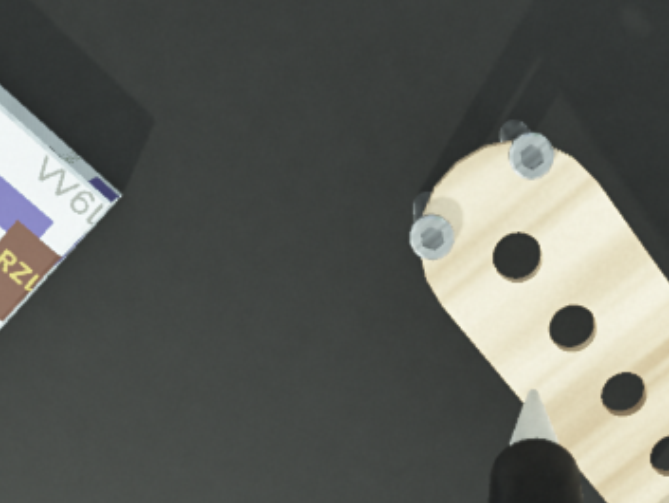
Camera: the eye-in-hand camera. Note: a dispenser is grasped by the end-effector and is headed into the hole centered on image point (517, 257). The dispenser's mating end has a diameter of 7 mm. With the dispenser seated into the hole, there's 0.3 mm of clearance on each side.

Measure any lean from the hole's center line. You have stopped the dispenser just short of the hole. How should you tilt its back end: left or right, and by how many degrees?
Right, 6.1°

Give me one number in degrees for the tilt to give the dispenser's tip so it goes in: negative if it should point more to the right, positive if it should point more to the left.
+6.1°

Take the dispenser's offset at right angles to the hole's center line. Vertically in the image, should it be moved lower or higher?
Higher

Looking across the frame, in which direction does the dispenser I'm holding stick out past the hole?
To the left.

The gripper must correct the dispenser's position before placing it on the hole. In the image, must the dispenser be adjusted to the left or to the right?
To the right

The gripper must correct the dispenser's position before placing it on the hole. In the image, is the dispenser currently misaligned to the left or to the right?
To the left
